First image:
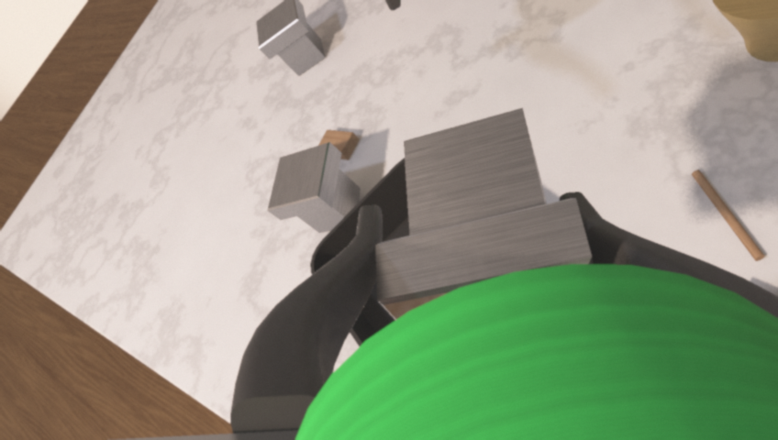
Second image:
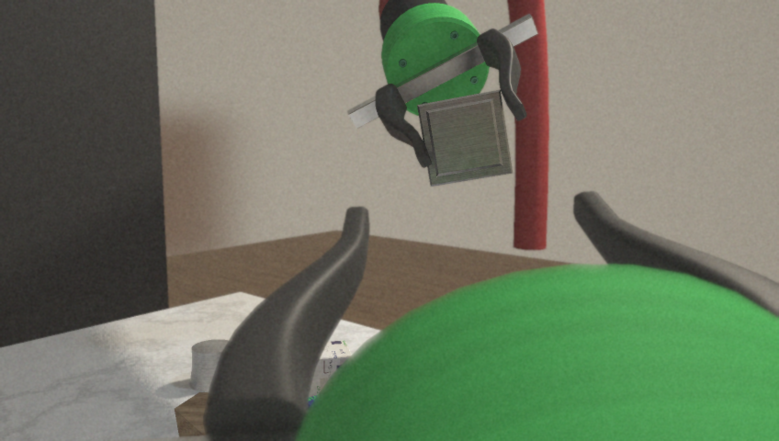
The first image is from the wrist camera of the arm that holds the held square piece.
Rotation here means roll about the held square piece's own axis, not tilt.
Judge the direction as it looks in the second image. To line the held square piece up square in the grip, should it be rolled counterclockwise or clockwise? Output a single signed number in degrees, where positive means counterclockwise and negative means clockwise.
17
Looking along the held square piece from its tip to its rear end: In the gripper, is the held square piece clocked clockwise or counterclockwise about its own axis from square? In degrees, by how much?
clockwise, 17°
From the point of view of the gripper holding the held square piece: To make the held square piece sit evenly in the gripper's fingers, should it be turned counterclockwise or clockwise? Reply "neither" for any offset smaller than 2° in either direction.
clockwise
